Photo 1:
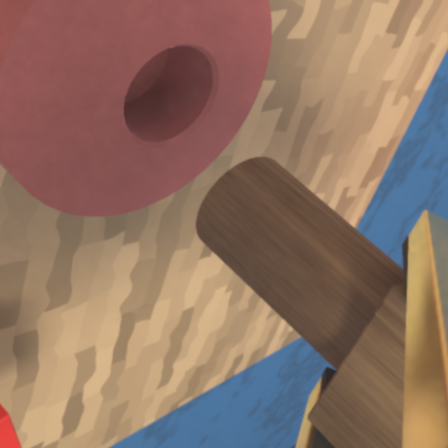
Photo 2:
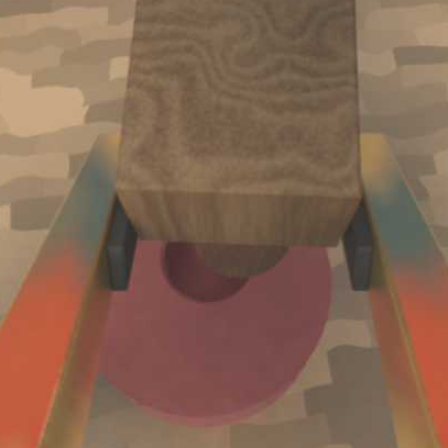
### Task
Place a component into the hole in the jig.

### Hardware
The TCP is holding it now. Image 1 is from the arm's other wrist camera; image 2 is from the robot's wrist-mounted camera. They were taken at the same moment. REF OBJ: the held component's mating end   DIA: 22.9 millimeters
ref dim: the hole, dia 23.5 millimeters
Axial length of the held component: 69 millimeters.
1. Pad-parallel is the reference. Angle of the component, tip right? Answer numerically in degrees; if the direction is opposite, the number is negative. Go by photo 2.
0
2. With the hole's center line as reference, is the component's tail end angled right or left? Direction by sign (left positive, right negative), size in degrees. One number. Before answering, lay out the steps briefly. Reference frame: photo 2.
Tip at (241, 226)
50 mm back along its center line: (242, 138)
If it were straight, that would be at (245, 122)
The difference has a component of 4.3 px left
At about 6.37 px/mm, that's 4.3 / 6.37 = 0.7 mm
Its tail end leans asin(0.7 / 50) = 1° that way, so its tip points right
Answer: 1
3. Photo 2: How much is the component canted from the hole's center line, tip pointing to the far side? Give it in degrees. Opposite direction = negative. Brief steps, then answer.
If it were straight, the component would be seen about 19° from end-on
It's seen about 16° from end-on
Its tail end leans 19 - 16 = 3° to the near side, so its tip points to the far side
Answer: 3
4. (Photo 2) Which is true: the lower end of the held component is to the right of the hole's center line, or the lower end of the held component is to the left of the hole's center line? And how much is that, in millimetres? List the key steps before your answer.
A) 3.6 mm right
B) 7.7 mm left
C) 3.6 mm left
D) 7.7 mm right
Tip at (241, 226), hole at (209, 255)
Gap along the axis ≈ 27.7 mm
Pushed straight in, it lands at (239, 261)
Its miss has a component of 30.3 px right
Scale that way ≈ 3.91 px/mm
Offset = 30.3 / 3.91 = 7.7 mm
Answer: D
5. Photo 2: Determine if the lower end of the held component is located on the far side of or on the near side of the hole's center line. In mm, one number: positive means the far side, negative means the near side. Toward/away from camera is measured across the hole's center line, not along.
-1.9
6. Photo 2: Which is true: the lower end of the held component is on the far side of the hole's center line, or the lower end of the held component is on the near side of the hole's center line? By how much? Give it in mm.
Near side, 1.9 mm
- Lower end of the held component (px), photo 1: (241, 203)
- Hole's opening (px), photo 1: (173, 98)
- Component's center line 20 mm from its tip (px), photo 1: (305, 261)
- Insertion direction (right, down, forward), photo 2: [-0.01, 0.46, 0.89]
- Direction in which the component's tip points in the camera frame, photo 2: [0.00, 0.41, 0.91]
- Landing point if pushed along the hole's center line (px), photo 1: (156, 129)
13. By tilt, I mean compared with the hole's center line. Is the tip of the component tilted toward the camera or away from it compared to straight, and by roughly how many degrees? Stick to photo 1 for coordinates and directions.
Away from the camera, 3°
